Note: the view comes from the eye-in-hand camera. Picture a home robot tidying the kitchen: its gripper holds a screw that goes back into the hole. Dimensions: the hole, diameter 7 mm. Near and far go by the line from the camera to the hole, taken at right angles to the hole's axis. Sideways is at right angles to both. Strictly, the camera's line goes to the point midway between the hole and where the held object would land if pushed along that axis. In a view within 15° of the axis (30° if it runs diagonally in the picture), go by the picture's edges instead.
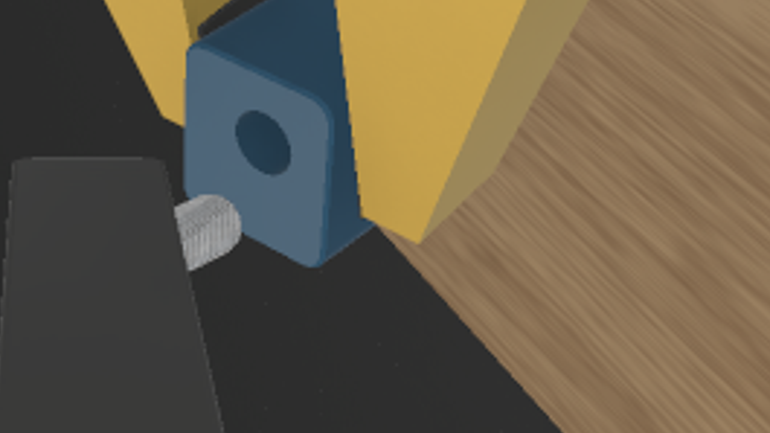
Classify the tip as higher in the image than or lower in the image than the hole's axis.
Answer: Lower

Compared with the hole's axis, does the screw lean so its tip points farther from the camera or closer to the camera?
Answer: Farther
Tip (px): (214, 223)
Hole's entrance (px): (263, 143)
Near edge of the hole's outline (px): (282, 129)
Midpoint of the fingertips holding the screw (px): (85, 246)
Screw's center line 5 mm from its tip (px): (189, 236)
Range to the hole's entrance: 18.5 cm
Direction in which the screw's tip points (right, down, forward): [0.56, -0.23, 0.80]
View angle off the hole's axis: 50°
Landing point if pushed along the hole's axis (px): (284, 176)
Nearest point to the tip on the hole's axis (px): (193, 189)
